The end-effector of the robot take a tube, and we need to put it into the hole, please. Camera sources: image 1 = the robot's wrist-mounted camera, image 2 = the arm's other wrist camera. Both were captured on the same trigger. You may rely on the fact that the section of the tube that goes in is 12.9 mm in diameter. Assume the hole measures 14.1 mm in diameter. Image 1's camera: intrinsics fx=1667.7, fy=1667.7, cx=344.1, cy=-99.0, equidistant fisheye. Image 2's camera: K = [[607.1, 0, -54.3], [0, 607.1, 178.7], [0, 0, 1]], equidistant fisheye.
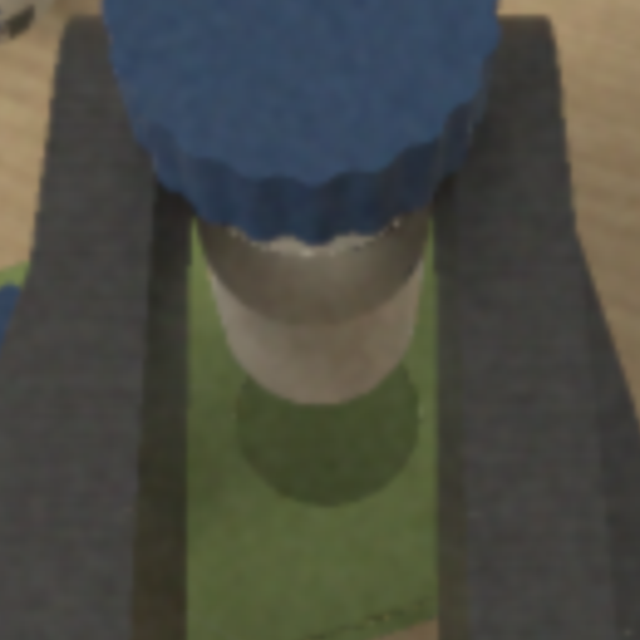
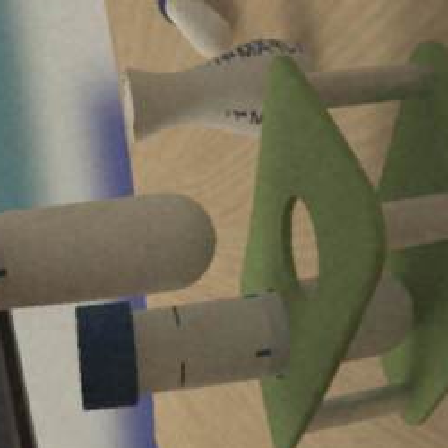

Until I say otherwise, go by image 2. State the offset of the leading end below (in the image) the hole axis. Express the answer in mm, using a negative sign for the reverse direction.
-3.5
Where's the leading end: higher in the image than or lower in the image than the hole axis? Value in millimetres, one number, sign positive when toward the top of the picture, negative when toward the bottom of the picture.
3.5
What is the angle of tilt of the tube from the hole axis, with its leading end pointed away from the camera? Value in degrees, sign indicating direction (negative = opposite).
0
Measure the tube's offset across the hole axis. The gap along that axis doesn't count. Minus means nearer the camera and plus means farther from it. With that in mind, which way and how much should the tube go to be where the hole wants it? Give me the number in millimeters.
-1.7 mm
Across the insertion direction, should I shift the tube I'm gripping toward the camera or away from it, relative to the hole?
I should shift it toward the camera.
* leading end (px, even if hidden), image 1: (320, 332)
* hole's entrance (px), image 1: (327, 416)
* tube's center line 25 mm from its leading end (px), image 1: (314, 223)
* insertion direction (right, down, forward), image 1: [0.00, 0.49, 0.87]
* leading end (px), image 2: (214, 235)
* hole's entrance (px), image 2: (298, 250)
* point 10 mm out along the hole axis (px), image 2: (227, 261)
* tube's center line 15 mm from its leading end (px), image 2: (102, 249)
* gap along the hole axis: 10.9 mm
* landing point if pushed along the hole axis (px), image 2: (291, 224)
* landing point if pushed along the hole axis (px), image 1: (322, 367)
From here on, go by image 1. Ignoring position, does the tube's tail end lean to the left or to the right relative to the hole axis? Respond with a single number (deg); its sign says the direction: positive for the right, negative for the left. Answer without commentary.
0
